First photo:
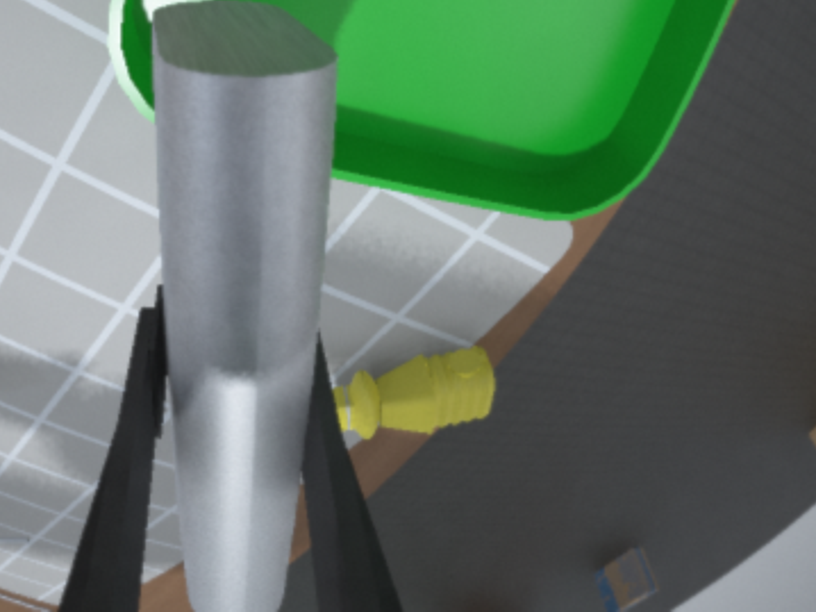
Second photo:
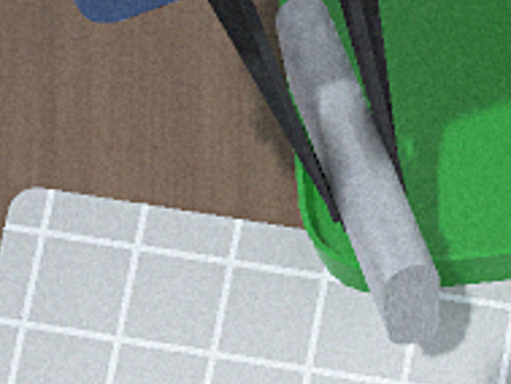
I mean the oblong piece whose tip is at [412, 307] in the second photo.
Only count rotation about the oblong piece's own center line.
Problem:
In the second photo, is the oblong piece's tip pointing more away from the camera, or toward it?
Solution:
toward

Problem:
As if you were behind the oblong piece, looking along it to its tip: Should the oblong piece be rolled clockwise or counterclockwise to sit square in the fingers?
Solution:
clockwise

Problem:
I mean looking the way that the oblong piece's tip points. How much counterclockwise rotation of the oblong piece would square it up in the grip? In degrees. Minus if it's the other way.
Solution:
-8
